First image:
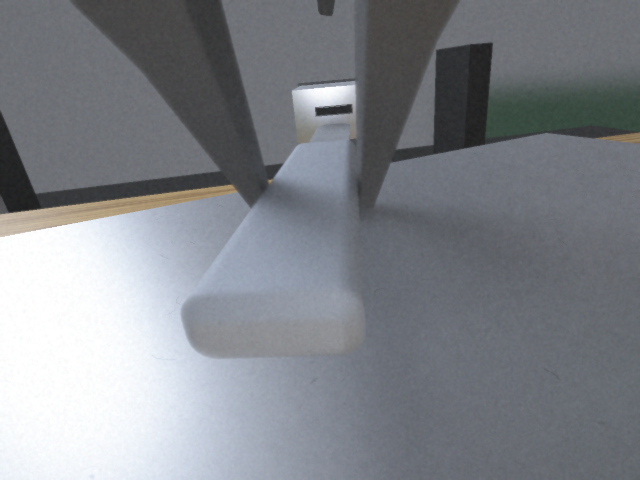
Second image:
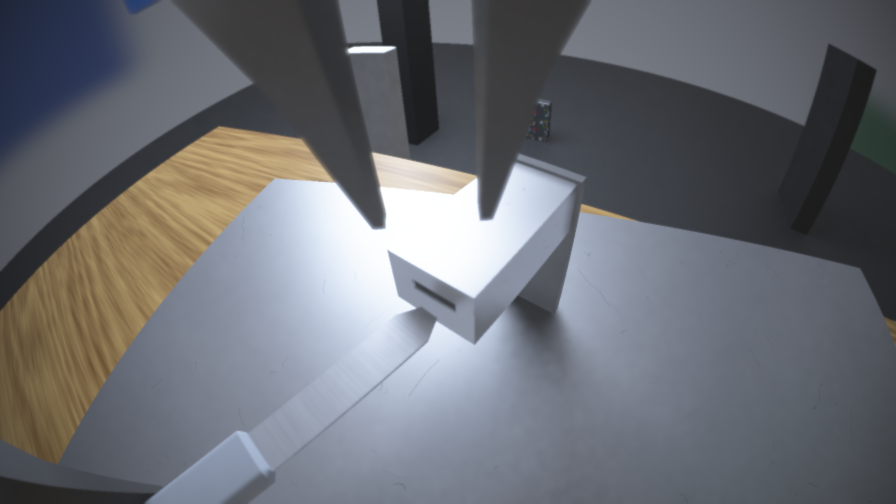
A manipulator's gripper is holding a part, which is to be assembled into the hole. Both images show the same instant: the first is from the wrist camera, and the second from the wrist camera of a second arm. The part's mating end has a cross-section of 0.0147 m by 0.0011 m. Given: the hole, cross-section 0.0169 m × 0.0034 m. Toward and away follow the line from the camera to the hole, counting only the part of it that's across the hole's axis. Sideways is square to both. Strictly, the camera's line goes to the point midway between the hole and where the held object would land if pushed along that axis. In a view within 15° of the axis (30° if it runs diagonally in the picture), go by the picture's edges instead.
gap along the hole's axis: 2.7 mm
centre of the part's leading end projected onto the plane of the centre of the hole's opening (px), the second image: (434, 307)
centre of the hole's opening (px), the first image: (334, 110)
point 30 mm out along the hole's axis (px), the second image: (364, 360)
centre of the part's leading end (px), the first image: (334, 124)
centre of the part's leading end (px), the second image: (429, 312)
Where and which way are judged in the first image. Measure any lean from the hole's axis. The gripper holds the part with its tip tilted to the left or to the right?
The tip is tilted to the right.
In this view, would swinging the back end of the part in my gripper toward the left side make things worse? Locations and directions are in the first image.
Yes
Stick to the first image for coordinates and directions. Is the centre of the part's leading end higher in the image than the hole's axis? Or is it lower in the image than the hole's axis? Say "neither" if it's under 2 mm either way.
lower
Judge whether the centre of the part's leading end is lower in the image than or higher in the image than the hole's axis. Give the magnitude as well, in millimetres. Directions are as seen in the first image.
lower, 6.2 mm
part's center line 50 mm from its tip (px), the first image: (329, 143)
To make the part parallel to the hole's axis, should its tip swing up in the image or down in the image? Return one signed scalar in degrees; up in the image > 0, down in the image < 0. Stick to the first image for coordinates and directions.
0
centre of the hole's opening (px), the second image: (433, 295)
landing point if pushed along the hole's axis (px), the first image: (334, 123)
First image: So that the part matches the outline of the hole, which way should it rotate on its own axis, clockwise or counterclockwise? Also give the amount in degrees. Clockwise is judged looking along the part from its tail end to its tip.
0°
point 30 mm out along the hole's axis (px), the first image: (335, 117)
